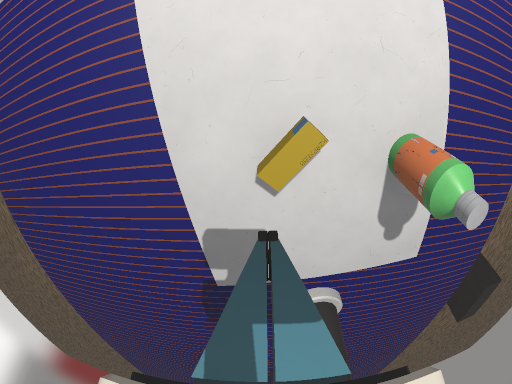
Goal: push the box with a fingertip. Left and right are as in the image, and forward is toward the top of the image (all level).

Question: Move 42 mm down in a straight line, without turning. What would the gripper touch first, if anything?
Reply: Nothing
